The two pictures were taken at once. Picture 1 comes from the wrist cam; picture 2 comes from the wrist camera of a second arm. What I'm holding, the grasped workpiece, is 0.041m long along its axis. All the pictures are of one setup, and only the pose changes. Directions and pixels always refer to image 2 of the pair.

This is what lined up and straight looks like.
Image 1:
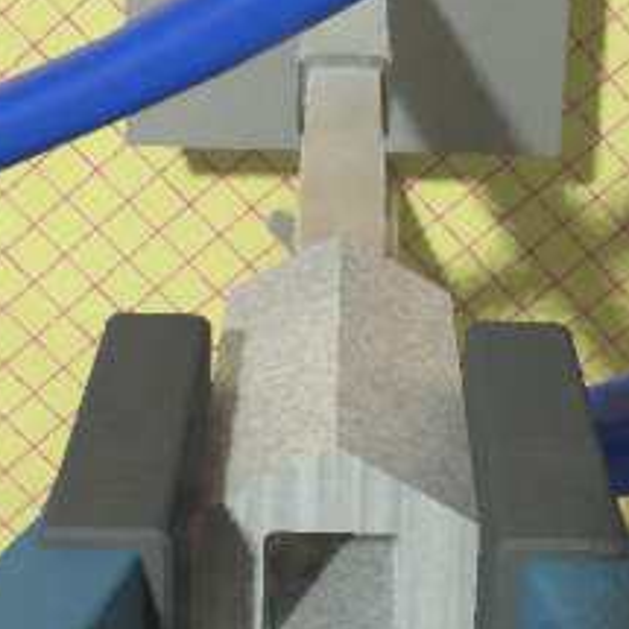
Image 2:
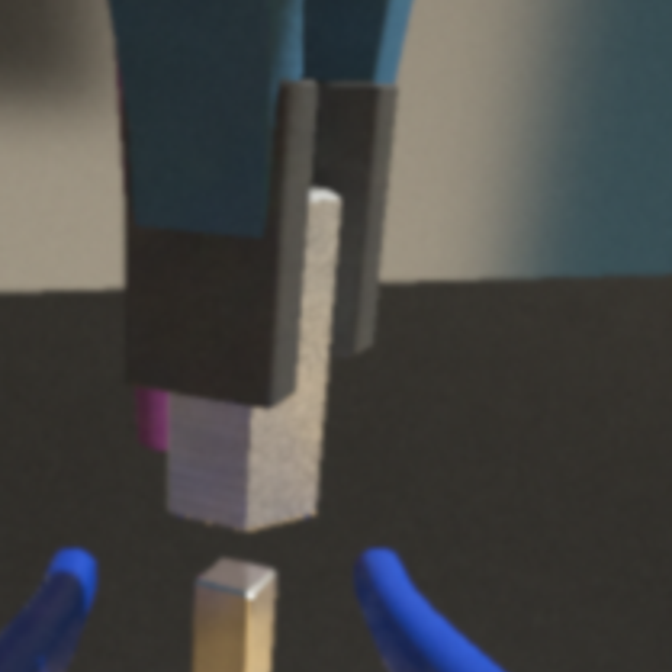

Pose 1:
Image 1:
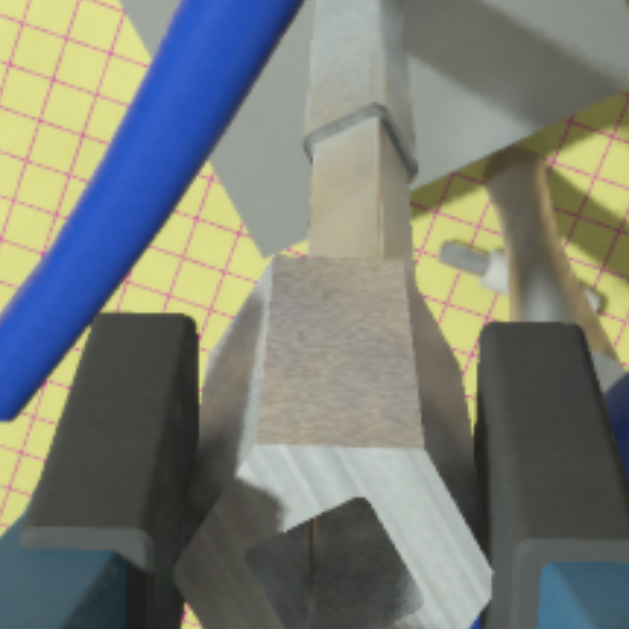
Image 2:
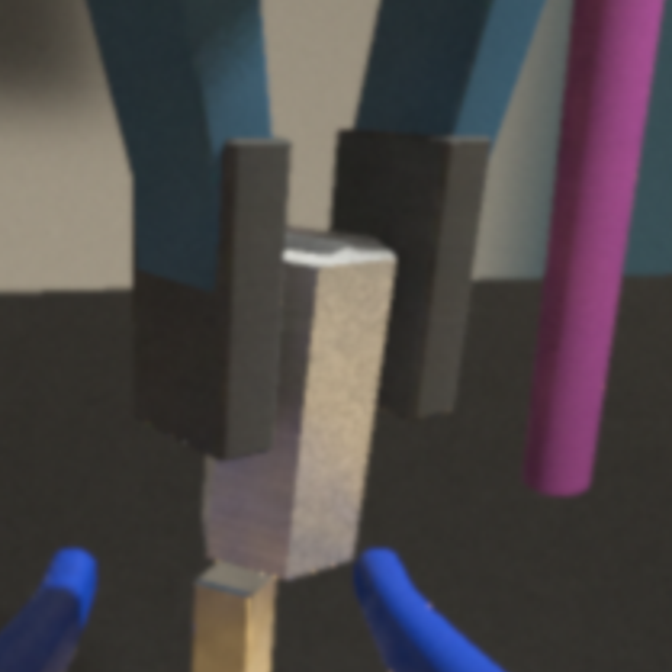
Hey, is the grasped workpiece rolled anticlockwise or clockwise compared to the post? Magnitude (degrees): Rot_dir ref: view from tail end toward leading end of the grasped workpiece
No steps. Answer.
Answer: 1° anticlockwise

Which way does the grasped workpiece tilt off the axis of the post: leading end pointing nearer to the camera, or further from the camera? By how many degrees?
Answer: 3° further

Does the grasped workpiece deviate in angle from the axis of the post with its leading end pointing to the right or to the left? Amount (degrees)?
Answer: 2° left

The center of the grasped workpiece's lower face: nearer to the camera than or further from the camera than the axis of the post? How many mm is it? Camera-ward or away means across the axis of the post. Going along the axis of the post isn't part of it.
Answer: 2.4 mm nearer

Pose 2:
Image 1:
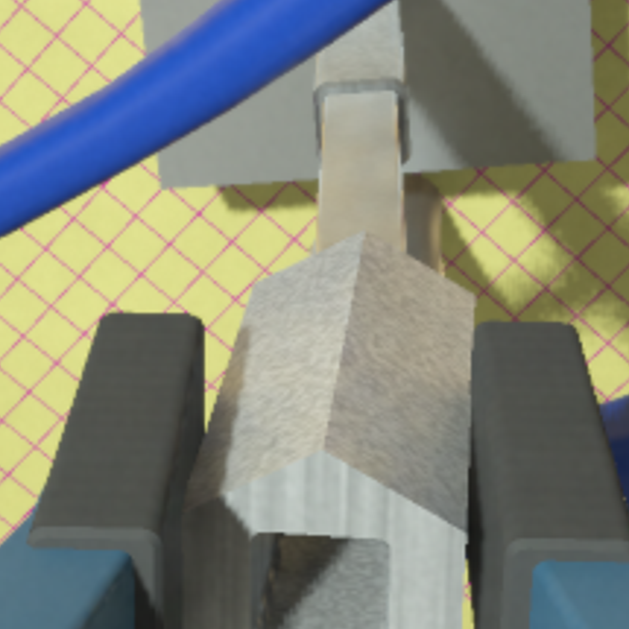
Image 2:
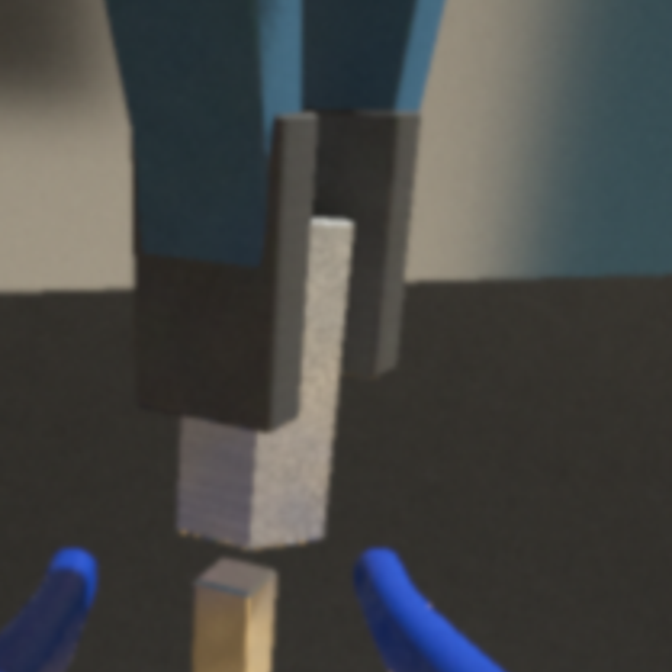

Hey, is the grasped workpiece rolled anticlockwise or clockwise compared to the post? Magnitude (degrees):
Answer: 6° clockwise

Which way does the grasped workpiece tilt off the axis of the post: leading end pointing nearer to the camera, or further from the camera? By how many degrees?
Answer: 4° nearer

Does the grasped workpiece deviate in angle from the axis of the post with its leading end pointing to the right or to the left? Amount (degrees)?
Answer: 1° left

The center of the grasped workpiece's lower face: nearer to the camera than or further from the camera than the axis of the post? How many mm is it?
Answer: 0.8 mm nearer

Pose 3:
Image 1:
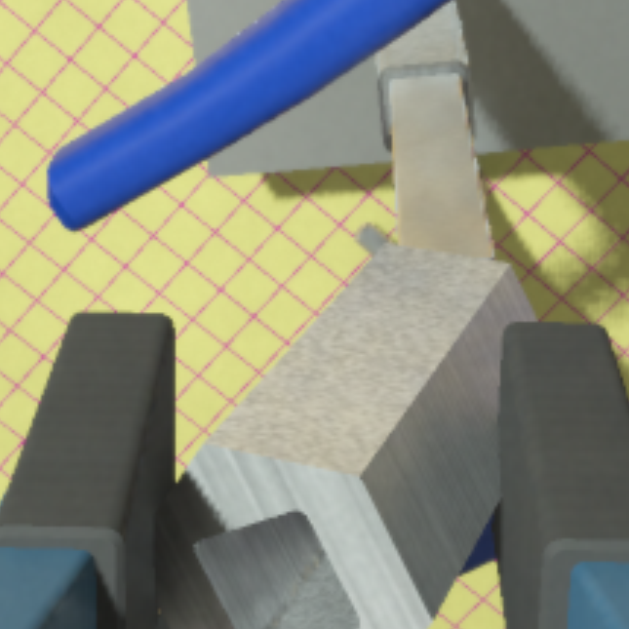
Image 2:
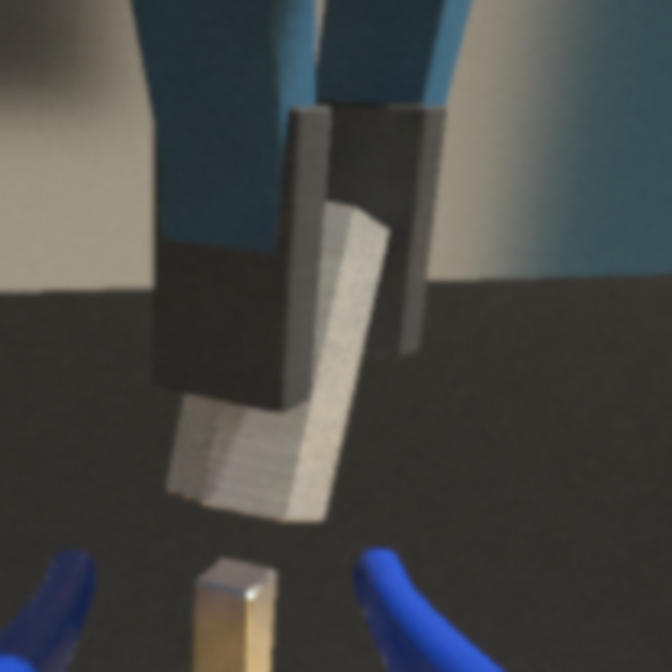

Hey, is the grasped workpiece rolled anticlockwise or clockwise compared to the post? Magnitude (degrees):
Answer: 22° anticlockwise

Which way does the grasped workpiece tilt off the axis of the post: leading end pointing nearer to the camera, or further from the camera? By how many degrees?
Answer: 17° nearer

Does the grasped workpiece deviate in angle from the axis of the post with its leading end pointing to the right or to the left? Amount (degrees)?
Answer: 9° left

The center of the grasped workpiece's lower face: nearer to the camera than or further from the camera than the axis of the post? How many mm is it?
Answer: 1.2 mm further

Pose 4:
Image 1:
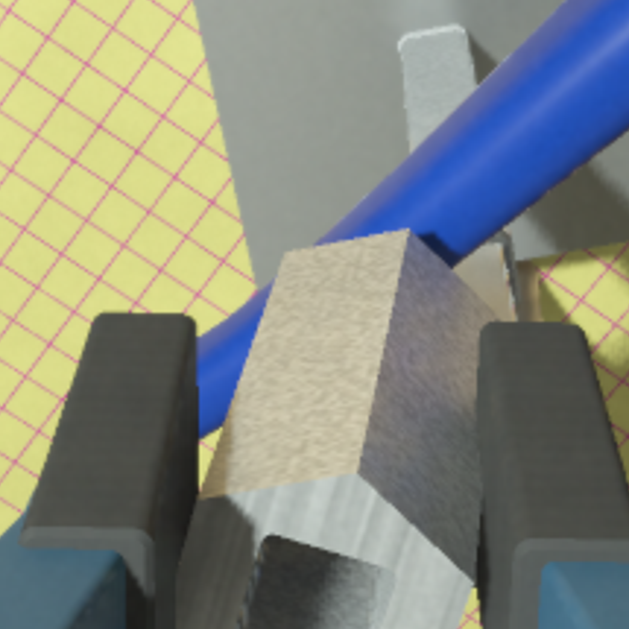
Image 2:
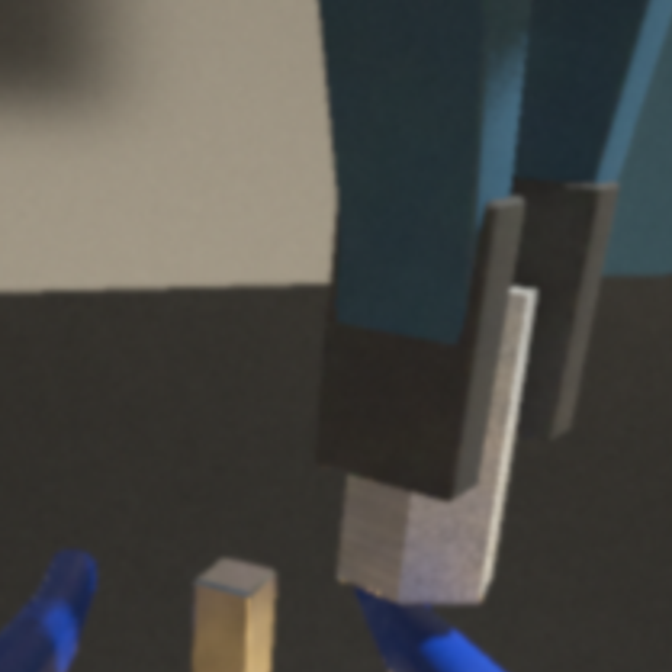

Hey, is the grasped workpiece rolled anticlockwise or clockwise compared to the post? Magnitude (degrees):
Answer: 26° clockwise

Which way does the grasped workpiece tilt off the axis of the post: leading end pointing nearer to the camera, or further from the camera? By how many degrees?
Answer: 7° nearer

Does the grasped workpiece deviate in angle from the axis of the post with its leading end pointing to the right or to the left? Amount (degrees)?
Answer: 1° left

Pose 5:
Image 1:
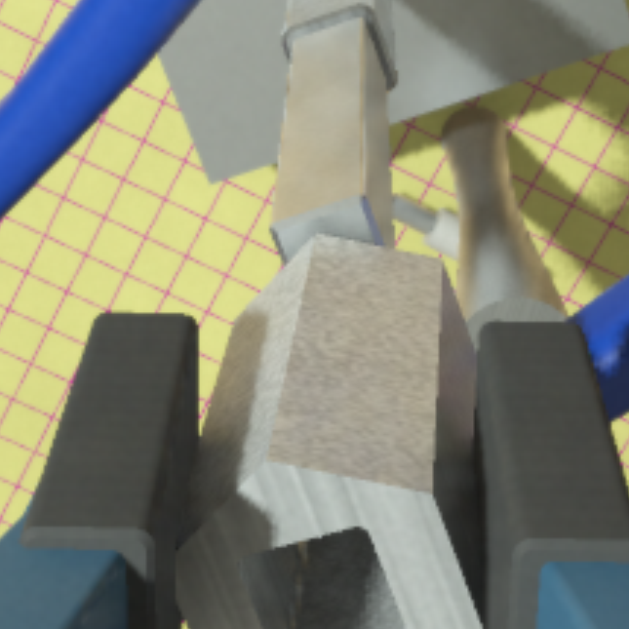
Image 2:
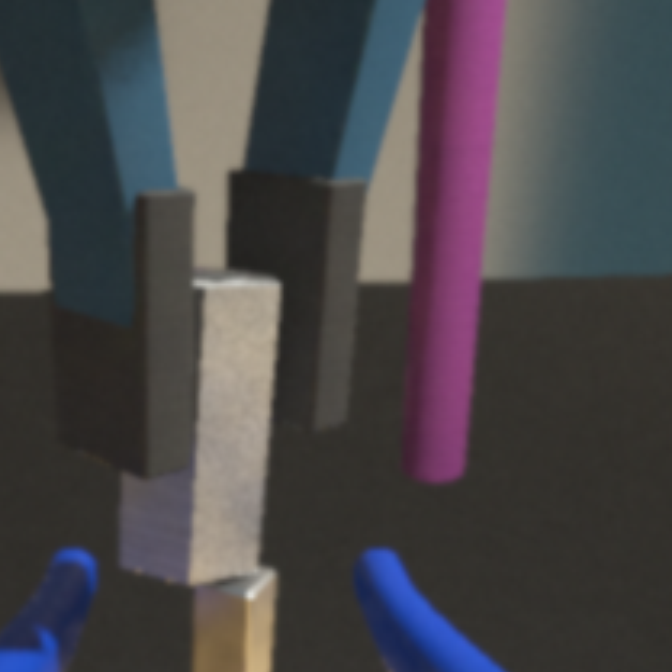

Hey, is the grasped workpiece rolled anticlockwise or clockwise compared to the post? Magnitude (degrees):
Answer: 0°

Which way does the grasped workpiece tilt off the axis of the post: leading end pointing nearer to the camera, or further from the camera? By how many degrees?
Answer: 3° nearer

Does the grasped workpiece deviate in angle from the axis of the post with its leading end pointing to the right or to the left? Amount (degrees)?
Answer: 2° left

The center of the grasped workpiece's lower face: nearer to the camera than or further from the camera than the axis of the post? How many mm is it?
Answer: 4.3 mm further
